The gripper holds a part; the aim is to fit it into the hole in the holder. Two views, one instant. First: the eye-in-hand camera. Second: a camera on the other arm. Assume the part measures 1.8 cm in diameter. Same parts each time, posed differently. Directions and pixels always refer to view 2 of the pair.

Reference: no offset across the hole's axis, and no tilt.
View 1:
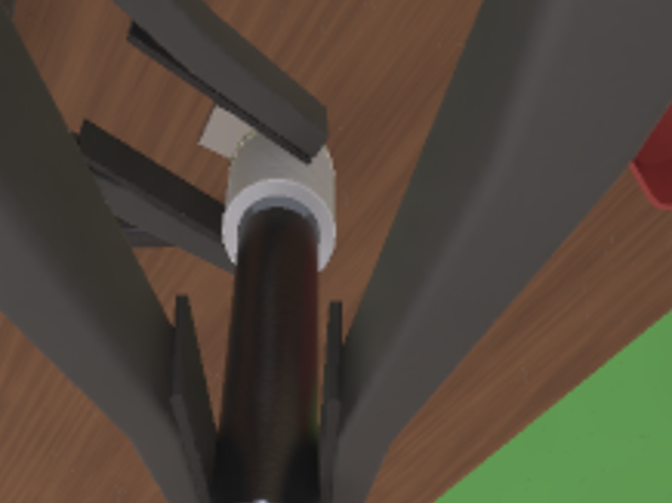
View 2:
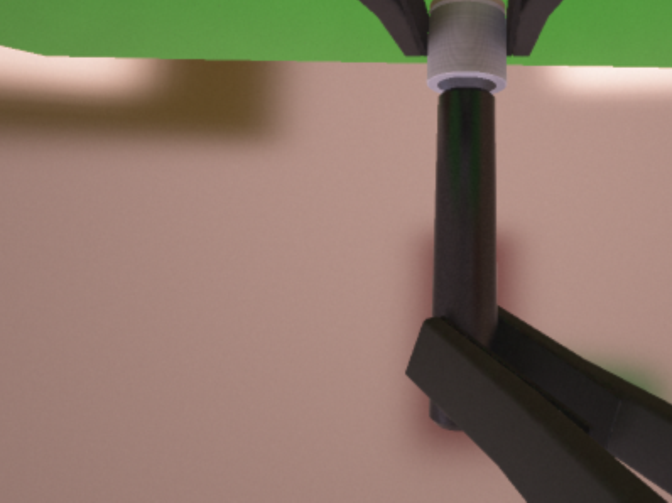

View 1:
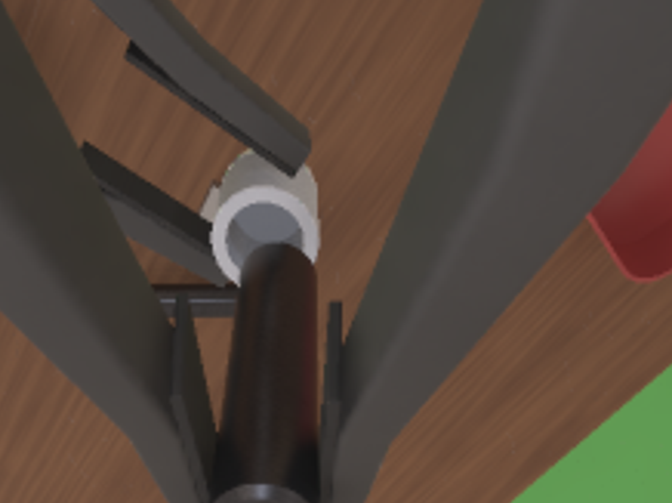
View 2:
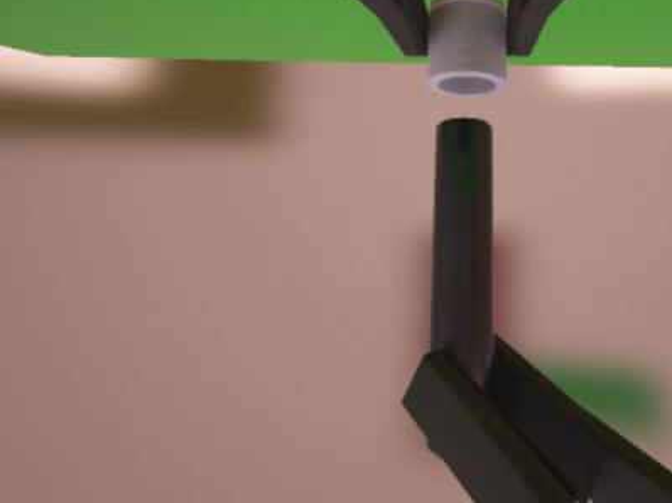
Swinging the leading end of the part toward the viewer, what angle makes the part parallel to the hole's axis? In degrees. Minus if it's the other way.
0
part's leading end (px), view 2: (464, 123)

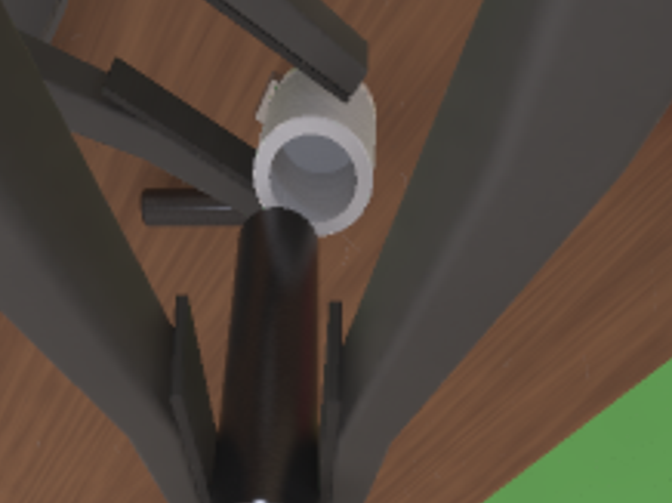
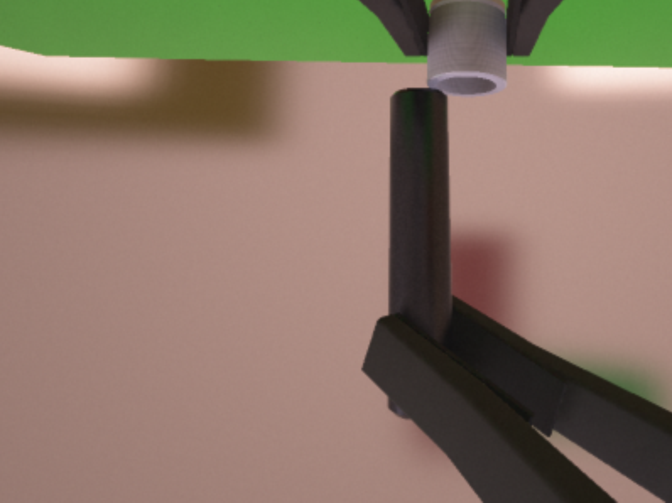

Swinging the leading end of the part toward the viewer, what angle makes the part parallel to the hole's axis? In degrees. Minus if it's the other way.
-3
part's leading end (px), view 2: (419, 93)

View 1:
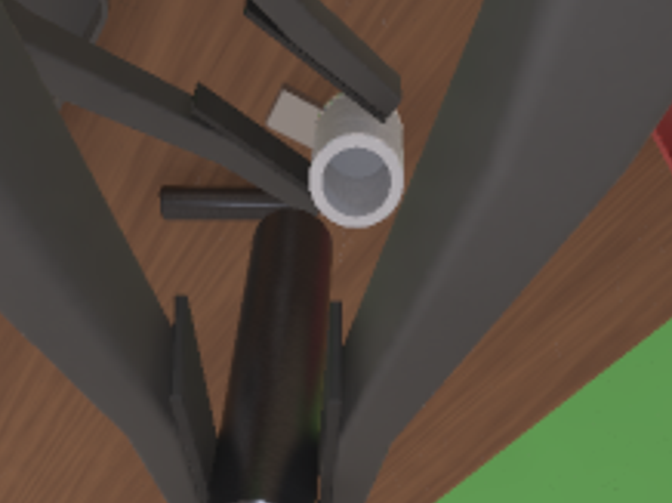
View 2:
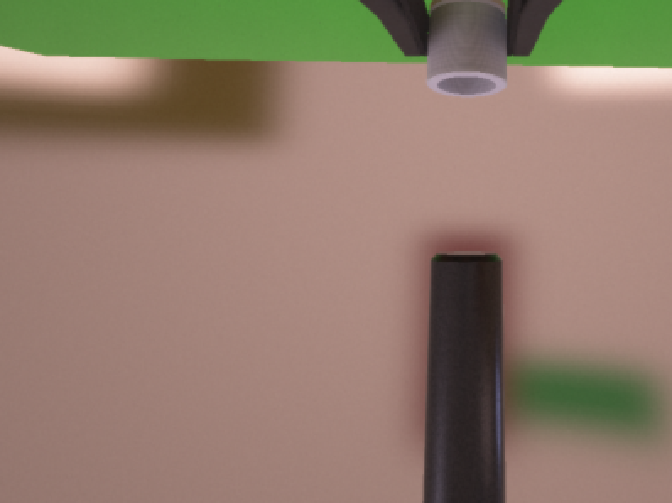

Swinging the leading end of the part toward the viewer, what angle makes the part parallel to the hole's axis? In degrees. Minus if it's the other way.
0
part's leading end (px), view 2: (466, 253)

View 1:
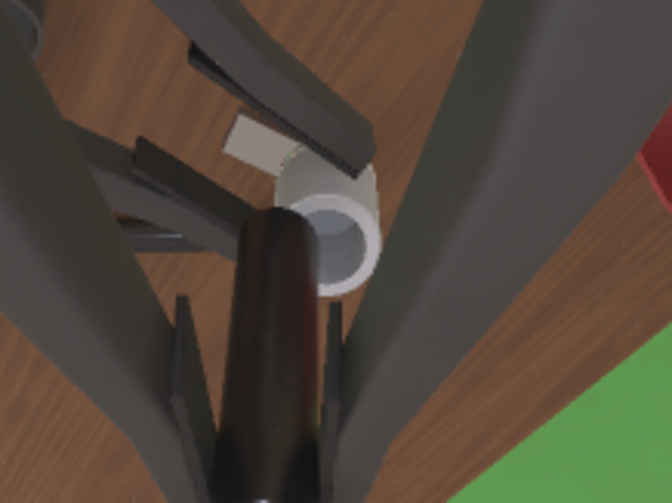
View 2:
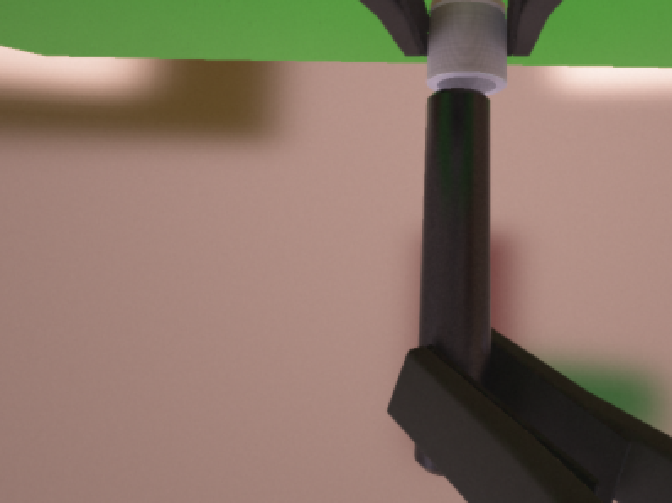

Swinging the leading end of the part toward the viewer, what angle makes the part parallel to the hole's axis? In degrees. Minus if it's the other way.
0
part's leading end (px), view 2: (458, 95)
